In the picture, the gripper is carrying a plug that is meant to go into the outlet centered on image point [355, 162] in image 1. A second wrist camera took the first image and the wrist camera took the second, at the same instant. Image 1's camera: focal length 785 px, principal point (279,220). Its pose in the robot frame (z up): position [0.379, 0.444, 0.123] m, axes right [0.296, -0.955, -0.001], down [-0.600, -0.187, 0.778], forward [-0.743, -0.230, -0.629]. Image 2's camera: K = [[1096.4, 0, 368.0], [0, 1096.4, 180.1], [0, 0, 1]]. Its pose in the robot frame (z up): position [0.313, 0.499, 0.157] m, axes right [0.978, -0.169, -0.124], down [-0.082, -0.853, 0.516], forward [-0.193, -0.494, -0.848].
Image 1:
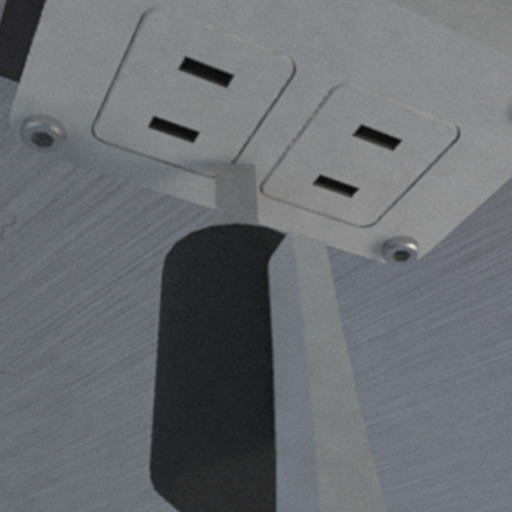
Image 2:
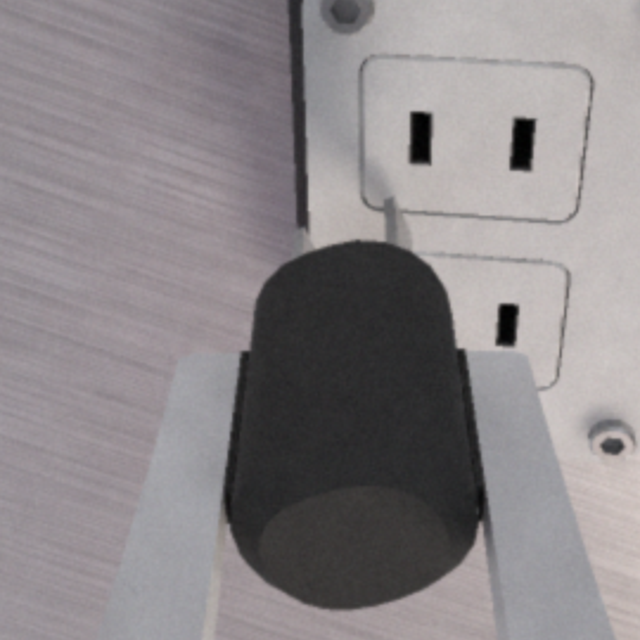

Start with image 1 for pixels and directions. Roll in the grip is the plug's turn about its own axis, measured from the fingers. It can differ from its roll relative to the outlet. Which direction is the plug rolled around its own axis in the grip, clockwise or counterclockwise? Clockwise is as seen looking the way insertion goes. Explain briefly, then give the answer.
Across its tip, its midline runs from (213,194) to (251,195)
Square in the fingers, that would run from (215,189) to (250,200)
So it's rolled about 22° counterclockwise
Answer: counterclockwise

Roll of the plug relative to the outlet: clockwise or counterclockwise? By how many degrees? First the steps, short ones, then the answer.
Across its tip, its midline runs from (213,194) to (251,195)
Matched to the outlet, that would run from (215,189) to (250,200)
So it's rolled about 22° counterclockwise
Answer: counterclockwise, 22 degrees

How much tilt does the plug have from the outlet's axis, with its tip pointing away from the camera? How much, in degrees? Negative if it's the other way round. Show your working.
Tip at (232,195)
50 mm back along its center line: (240,473)
If it were straight, that would be at (217,496)
The difference has a component of 19.1 px toward the camera
At about 3.04 px/mm, that's 19.1 / 3.04 = 6.3 mm
Its back end leans asin(6.3 / 50) = 7° that way, so its tip points away from the camera
Answer: +7

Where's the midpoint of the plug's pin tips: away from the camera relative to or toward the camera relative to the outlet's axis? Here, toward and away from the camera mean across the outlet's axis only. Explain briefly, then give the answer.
Image 1: tip at (232,195), outlet at (355,162)
Image 2: tip at (352,230), outlet at (461,321)
Let g be the gap along the axis, d the offset away from image 1's camera, and s the offset to the right in image 1
s ≈ -20.1 mm
In image 1 it looks 3.5 mm out along the axis: 0.73 g + 0.68 d + 0.07 s = 3.5
In image 2 it looks -15.2 mm across the axis (right is positive): -0.87 d + 0.49 s = -15.2
Solving: g = 1.0 mm, d = 6.2 mm
Answer: away

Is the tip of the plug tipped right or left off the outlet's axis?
left

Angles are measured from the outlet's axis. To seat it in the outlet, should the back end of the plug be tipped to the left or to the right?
left

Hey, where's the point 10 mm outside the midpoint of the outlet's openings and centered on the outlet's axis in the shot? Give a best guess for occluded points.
(359,211)

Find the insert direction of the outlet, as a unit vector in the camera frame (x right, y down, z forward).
[0.00, -0.78, 0.63]

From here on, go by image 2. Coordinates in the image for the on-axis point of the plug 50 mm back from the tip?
(354,528)

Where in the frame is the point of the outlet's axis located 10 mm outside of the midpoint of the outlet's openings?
(457,369)

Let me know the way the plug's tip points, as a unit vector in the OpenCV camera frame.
[-0.02, -0.52, 0.86]

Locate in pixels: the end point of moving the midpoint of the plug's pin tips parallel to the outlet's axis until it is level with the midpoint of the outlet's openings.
(353,225)

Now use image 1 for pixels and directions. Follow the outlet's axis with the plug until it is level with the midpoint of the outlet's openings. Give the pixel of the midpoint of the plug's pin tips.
(233,189)

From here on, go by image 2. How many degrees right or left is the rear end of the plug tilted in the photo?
8° right.

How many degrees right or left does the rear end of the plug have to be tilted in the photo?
8° left.
